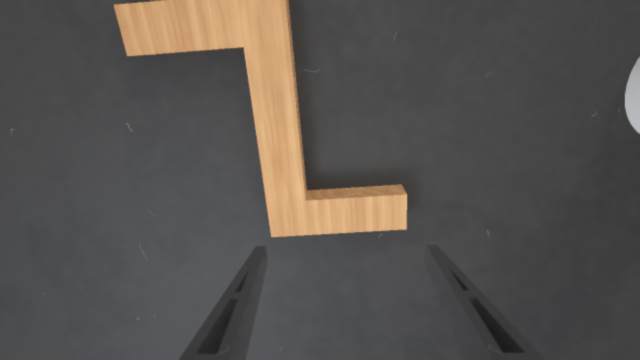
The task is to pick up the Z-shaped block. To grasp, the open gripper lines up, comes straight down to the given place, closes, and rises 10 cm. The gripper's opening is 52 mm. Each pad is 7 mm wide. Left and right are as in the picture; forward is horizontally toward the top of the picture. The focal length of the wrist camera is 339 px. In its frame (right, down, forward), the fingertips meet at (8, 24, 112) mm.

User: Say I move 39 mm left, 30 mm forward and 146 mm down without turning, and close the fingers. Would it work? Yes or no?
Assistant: Yes

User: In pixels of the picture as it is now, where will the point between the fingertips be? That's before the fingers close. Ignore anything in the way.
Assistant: (279, 98)
